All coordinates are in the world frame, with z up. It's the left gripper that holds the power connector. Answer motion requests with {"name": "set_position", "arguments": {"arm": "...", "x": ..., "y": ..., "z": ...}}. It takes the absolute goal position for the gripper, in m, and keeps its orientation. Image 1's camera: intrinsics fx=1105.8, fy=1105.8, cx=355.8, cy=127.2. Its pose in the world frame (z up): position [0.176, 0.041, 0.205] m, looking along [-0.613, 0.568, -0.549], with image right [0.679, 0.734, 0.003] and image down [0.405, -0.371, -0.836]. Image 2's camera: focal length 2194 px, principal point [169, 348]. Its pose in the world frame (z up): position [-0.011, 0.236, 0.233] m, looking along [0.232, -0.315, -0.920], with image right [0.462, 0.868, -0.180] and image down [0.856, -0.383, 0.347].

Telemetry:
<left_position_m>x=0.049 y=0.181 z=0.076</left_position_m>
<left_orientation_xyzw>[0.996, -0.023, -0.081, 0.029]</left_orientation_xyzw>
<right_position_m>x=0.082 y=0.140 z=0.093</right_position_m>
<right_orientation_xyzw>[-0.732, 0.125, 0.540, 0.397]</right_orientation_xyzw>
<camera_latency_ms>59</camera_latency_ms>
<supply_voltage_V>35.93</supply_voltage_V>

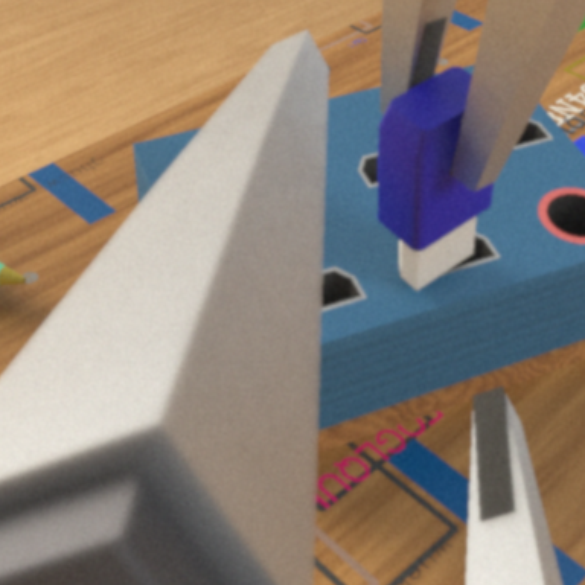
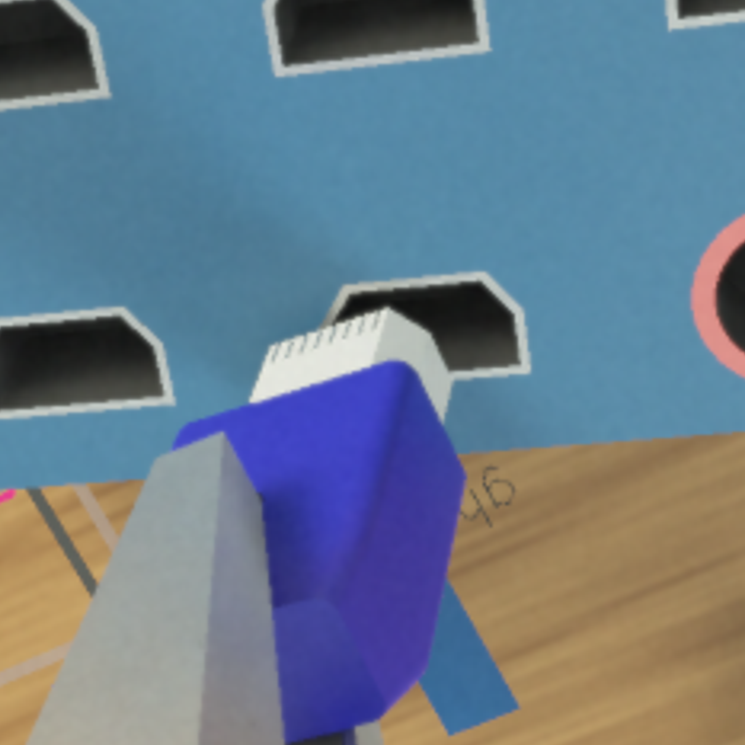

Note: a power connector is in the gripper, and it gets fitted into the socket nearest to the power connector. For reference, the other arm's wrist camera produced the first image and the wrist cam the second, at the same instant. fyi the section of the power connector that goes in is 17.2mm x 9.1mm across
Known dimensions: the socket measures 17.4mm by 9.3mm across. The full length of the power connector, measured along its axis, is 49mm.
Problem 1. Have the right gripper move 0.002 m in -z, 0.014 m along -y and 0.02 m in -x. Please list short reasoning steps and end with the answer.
Now at x=0.082 y=0.140 z=0.093
Move by x=-0.020 y=-0.014 z=-0.002
x: 0.082 - 0.020 = 0.062
y: 0.140 - 0.014 = 0.126
z: 0.093 - 0.002 = 0.091
=> {"name": "set_position", "arguments": {"arm": "right", "x": 0.062, "y": 0.126, "z": 0.091}}
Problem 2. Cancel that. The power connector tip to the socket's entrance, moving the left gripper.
{"name": "set_position", "arguments": {"arm": "left", "x": 0.049, "y": 0.188, "z": 0.074}}
